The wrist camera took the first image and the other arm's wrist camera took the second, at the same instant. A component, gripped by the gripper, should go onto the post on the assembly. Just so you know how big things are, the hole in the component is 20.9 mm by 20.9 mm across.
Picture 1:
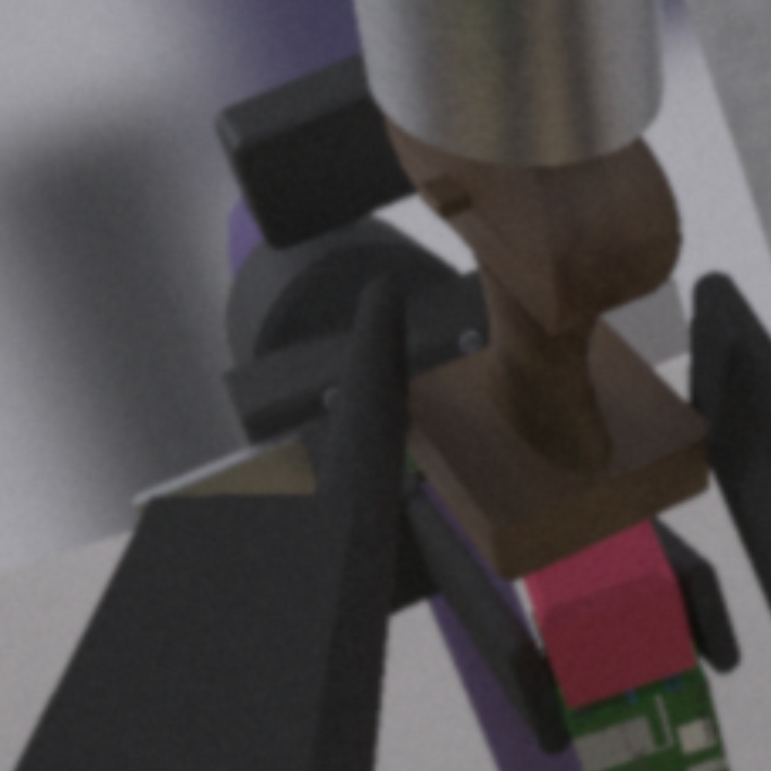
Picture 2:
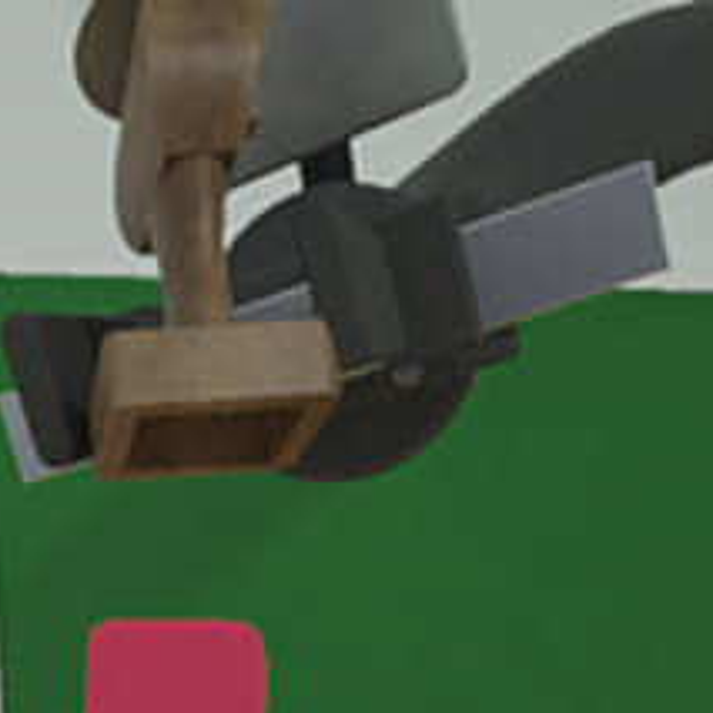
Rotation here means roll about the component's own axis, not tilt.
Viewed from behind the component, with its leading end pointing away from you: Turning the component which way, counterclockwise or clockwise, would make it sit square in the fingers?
clockwise

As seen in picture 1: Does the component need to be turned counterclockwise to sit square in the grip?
no

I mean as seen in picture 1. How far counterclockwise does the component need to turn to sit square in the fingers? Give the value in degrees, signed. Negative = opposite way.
-26

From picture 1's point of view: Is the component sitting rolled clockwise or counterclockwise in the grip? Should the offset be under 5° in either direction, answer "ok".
counterclockwise
